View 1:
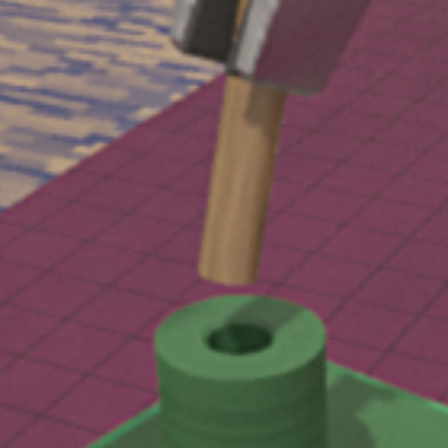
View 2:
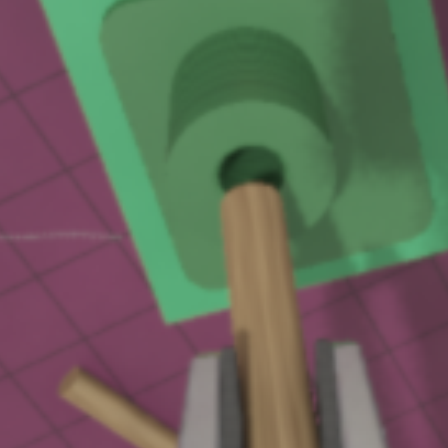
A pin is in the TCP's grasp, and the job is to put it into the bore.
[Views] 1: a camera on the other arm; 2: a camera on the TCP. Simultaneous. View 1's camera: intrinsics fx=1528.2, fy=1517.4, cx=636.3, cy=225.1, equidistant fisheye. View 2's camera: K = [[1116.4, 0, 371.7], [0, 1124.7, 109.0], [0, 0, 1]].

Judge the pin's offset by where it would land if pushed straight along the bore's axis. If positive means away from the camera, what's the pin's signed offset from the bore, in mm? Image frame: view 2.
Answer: -1.5 mm

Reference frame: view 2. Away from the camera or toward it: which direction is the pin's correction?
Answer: Away from the camera.

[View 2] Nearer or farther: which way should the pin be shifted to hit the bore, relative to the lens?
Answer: Farther

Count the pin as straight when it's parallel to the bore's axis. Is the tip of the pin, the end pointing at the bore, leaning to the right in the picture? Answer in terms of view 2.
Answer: No

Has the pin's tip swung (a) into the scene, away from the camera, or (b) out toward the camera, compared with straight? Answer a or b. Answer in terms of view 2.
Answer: b

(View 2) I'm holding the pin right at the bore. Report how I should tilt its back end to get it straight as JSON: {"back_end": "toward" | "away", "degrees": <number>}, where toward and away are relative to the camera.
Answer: {"back_end": "toward", "degrees": 14.7}

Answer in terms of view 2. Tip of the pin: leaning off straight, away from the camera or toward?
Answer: Toward
